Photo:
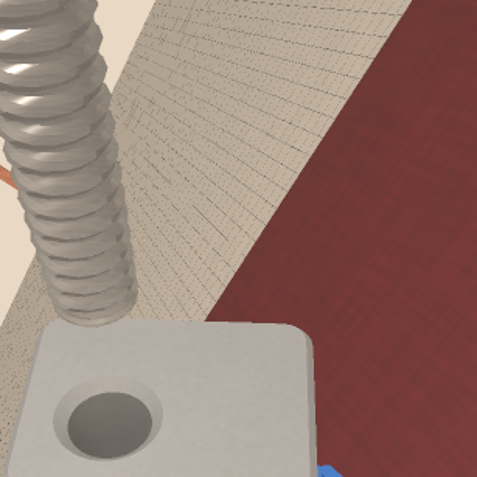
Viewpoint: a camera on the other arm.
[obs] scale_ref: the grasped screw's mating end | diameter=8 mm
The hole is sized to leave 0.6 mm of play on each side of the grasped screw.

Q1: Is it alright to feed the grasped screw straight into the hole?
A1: Not yet. Tilt the grasped screw's back end 2 degrees away from the viewer, pivoting on its tip. Shift the grasped screw 1.1 mm to the left and 2.3 mm toward the viewer. Then slide it straight in.
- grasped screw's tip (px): (95, 297)
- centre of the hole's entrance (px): (108, 416)
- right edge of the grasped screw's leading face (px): (137, 289)
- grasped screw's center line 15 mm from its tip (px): (53, 114)
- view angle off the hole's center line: 42 degrees
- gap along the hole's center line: 12.9 mm
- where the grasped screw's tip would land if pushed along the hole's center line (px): (115, 398)
